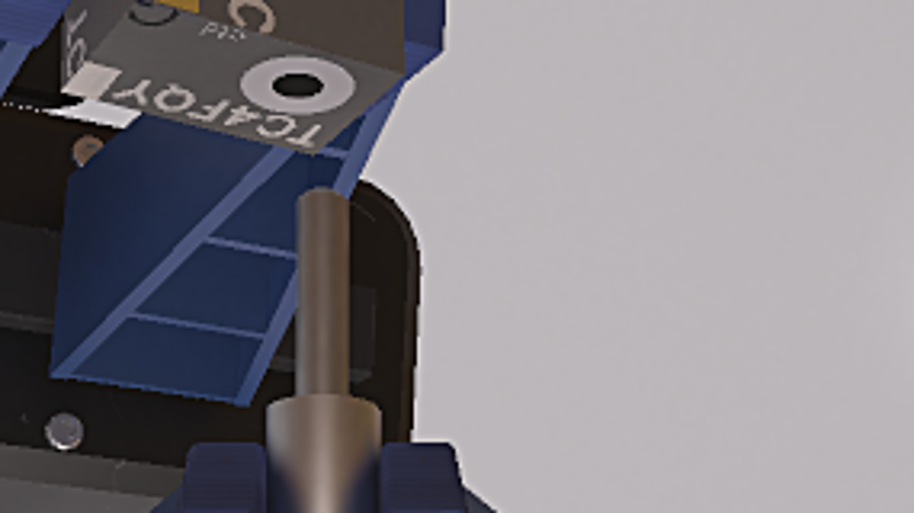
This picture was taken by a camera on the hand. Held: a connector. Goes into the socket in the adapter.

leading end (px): [322, 194]
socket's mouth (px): [298, 85]
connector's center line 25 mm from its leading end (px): [323, 499]
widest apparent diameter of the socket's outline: 51 px
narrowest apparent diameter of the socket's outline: 26 px
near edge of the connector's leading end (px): [322, 187]
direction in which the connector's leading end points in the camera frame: [-0.02, -0.96, 0.28]
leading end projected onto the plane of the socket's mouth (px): [321, 72]
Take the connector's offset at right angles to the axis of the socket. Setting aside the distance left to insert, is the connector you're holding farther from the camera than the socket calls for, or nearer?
Nearer
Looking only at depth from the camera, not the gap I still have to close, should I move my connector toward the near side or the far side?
Toward the far side.
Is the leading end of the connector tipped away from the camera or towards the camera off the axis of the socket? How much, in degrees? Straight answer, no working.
towards, 4°
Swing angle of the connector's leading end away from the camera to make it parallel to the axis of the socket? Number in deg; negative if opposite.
4
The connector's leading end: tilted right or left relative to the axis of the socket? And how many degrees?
0°
